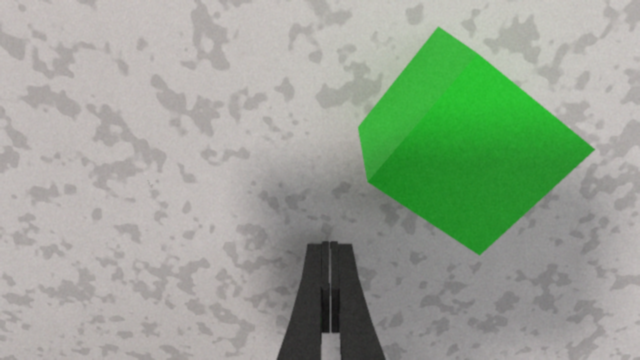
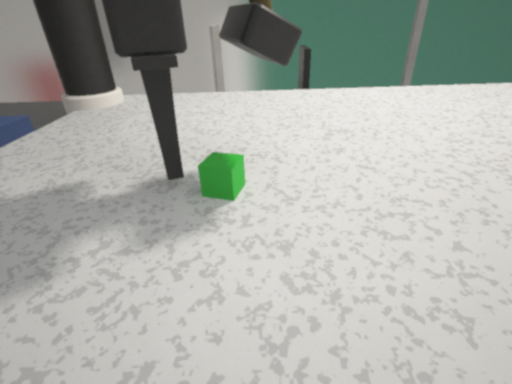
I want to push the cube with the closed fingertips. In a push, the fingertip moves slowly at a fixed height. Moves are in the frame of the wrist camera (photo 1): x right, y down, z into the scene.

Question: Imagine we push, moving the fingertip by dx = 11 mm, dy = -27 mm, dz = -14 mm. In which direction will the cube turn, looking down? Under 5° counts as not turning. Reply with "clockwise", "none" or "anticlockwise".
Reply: clockwise

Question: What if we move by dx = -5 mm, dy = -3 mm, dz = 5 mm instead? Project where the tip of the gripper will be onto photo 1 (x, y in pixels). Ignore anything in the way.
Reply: (308, 246)

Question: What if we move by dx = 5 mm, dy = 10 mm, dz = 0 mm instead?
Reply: (349, 307)

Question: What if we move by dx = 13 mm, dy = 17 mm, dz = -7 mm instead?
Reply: (390, 343)

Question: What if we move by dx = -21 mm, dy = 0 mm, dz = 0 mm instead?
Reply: (239, 262)
